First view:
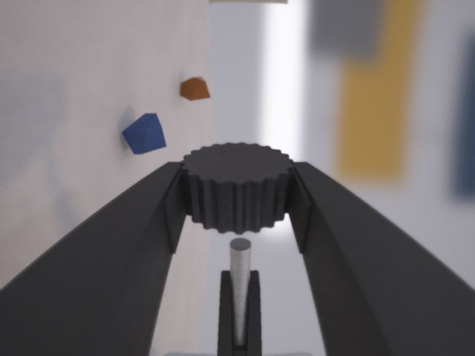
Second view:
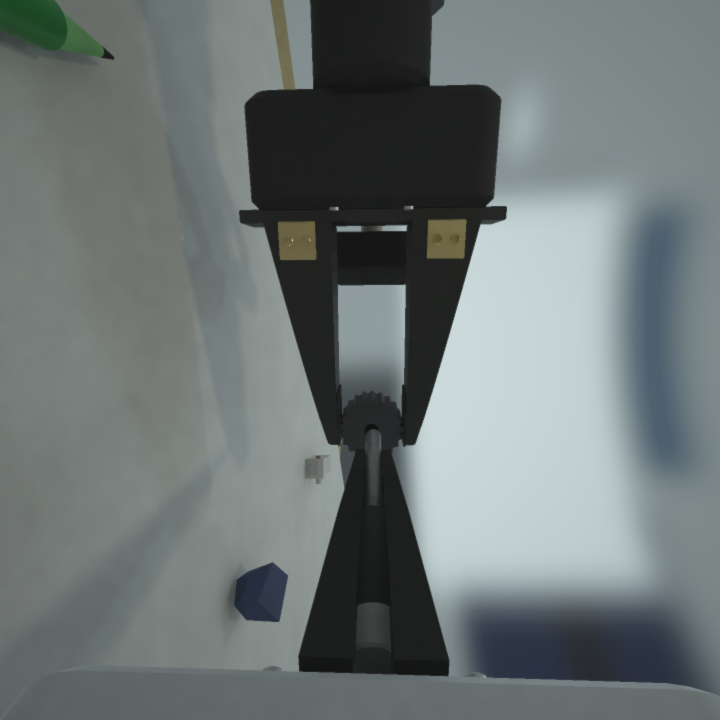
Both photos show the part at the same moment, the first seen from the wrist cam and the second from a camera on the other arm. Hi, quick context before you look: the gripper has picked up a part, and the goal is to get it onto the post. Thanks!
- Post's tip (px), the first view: (240, 244)
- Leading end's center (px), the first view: (237, 203)
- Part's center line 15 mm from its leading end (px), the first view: (237, 162)
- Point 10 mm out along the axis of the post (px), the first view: (240, 220)
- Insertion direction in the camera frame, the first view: [0.00, 0.91, 0.42]
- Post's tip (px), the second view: (373, 436)
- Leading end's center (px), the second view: (371, 430)
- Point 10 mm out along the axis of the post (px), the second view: (373, 427)
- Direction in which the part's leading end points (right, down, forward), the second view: [-0.04, 0.25, -0.97]
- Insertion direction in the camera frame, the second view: [-0.04, 0.25, -0.97]
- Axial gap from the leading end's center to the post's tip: 14.6 mm
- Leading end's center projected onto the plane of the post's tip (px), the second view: (371, 442)
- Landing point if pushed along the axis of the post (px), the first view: (237, 237)
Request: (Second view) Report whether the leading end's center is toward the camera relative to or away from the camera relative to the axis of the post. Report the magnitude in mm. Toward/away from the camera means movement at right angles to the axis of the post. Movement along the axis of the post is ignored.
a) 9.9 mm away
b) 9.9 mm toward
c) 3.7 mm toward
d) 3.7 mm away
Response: d
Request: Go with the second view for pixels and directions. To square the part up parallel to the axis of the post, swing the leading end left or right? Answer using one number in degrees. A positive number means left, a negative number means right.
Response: 0
